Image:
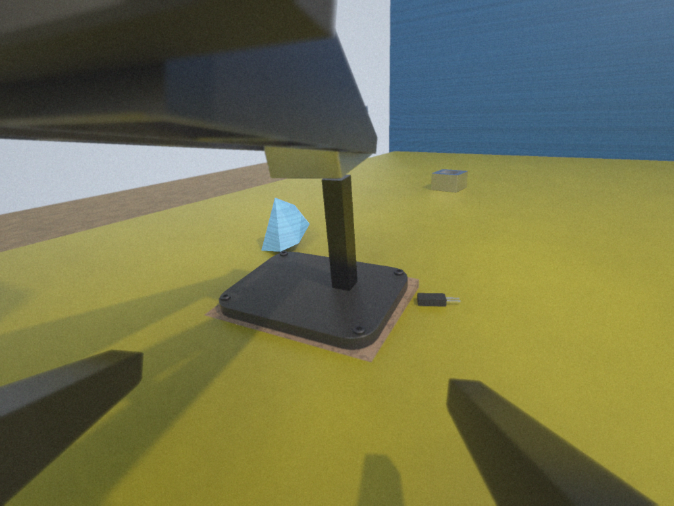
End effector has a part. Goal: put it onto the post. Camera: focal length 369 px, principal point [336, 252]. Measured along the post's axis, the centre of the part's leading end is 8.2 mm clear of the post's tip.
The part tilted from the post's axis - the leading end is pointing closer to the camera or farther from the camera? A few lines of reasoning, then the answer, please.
If it were straight, the part would be seen about 78° from end-on
It's seen about 75° from end-on
Its rear end leans 78 - 75 = 3° closer to the camera, so its leading end points farther from the camera
Answer: Farther

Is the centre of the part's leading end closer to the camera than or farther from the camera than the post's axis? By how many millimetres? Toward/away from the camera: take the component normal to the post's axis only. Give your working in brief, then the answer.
Leading end at [322, 165], post at [336, 177]
Gap along the axis ≈ 8.2 mm
Pushed straight on, it lands at [325, 188]
Its miss has a component of 10.0 px closer to the camera
Scale that way ≈ 0.67 px/mm
Offset = 10.0 / 0.67 = 14.9 mm
Answer: 14.9 mm closer

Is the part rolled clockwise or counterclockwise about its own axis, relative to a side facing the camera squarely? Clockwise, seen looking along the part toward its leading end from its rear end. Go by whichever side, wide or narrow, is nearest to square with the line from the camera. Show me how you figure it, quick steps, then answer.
Across its leading end, its midline runs from [290, 166] to [358, 165]
Square to the camera, that would run from [284, 172] to [361, 159]
So it's rolled about 31° clockwise
Answer: Clockwise

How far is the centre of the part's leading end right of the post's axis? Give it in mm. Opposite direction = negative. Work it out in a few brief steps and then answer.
Leading end at [322, 165], post at [336, 177]
Gap along the axis ≈ 8.2 mm
Pushed straight on, it lands at [325, 188]
Its miss has a component of 12.2 px left
Scale that way ≈ 2.57 px/mm
Offset = 12.2 / 2.57 = 4.7 mm
Answer: -4.7

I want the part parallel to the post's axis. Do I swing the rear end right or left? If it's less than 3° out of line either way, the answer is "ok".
Right

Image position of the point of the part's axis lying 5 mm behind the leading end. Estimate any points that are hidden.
[320, 152]

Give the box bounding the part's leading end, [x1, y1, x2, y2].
[268, 154, 373, 179]

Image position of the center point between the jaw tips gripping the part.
[332, 145]

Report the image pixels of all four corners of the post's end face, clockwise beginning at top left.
[321, 179], [331, 173], [350, 174], [341, 180]

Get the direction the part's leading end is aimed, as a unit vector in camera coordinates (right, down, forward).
[0.14, 0.87, 0.47]

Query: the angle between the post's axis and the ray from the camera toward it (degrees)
76

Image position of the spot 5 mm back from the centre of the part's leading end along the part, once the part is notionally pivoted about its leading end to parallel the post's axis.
[321, 151]
